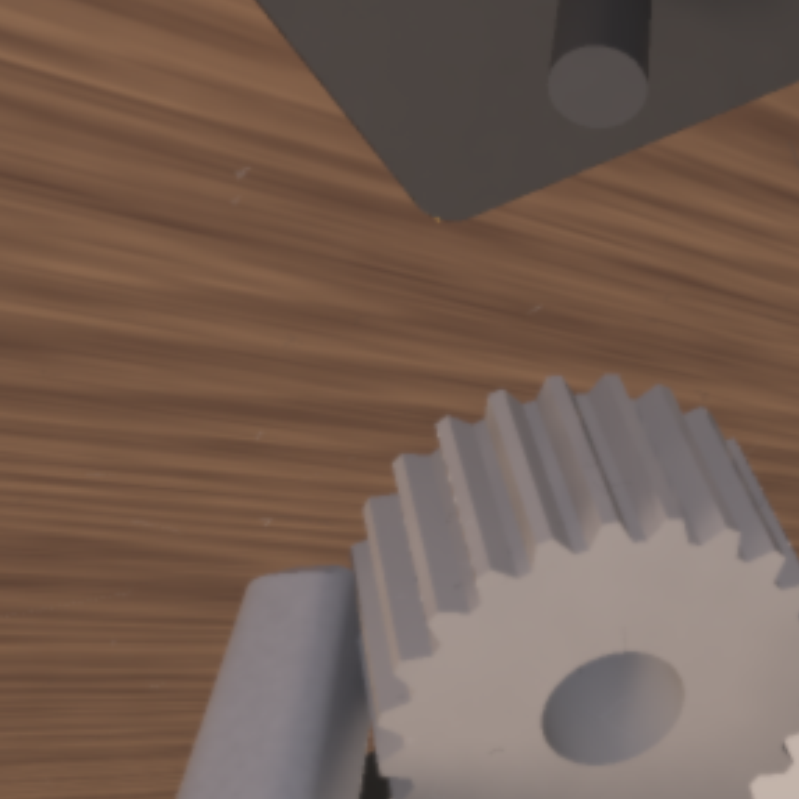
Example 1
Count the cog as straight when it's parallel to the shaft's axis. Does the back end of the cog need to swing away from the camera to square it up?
Yes
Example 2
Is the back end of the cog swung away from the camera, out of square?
No
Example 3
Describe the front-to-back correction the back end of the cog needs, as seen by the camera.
Leaning away from the camera
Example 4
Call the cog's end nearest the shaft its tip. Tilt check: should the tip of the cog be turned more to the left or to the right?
right
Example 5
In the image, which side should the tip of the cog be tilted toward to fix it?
Right
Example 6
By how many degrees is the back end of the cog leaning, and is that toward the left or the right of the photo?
15°, toward the right.
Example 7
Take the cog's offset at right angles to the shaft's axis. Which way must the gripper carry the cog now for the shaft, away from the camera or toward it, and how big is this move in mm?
Toward the camera, 6 mm.
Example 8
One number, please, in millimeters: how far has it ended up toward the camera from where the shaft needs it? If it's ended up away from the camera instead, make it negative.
-6 mm
